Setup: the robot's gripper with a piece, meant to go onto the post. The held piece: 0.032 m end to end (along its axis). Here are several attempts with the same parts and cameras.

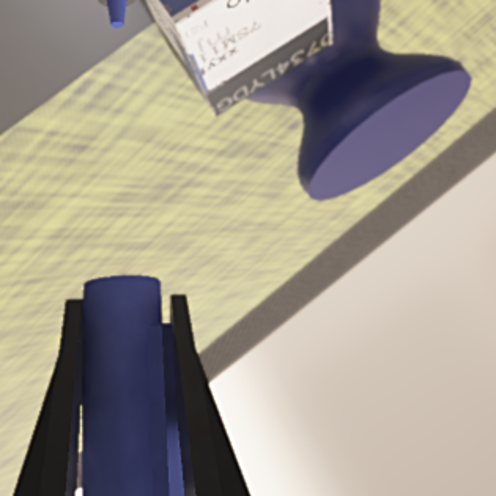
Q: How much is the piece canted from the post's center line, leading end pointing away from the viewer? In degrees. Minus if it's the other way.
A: 0
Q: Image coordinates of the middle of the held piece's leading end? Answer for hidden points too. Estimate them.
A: (122, 281)
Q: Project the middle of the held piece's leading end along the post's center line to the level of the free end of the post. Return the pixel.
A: (117, 25)

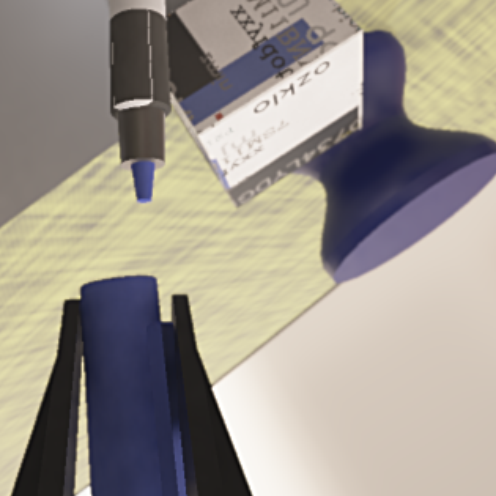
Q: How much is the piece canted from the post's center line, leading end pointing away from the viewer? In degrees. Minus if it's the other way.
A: -2
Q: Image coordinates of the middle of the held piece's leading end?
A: (118, 281)
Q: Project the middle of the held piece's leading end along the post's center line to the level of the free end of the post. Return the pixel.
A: (117, 202)

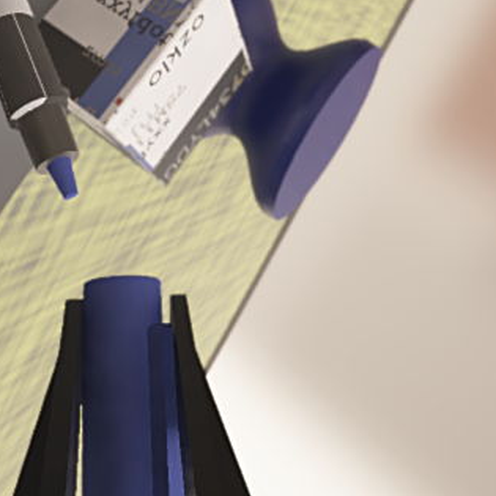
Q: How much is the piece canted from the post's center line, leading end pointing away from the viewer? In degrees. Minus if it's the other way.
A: -1
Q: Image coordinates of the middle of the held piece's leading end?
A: (122, 281)
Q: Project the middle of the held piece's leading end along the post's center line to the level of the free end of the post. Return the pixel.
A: (87, 195)

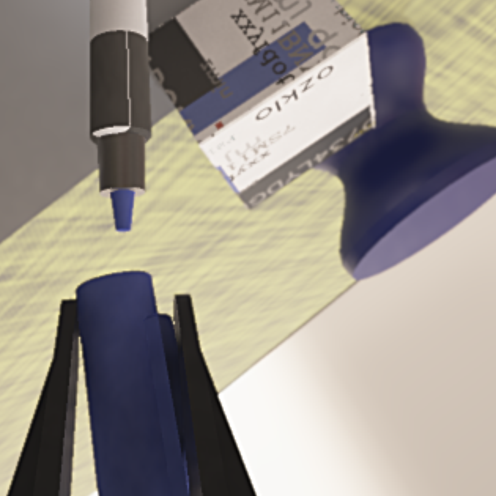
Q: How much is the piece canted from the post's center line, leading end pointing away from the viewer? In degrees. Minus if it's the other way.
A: 5
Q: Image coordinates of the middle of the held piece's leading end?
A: (113, 281)
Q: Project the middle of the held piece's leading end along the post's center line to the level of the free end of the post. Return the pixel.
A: (112, 230)

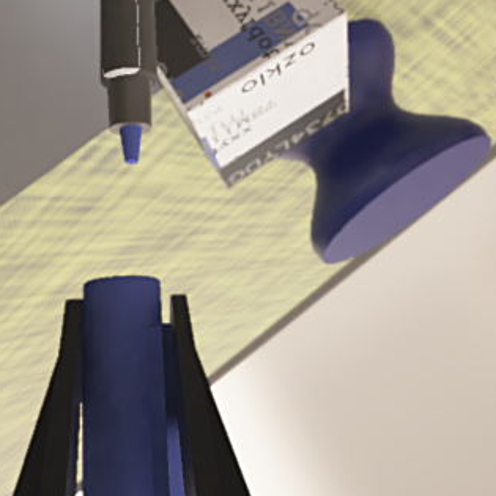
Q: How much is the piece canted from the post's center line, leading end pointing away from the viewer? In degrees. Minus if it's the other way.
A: 0
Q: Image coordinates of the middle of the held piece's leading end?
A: (121, 281)
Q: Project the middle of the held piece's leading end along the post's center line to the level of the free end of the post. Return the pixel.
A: (119, 155)

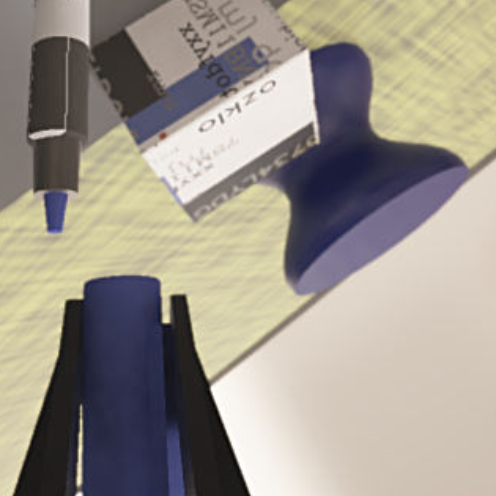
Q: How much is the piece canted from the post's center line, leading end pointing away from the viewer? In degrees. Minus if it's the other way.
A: 0
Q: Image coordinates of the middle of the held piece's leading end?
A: (122, 281)
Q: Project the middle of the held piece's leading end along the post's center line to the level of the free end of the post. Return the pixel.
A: (121, 225)
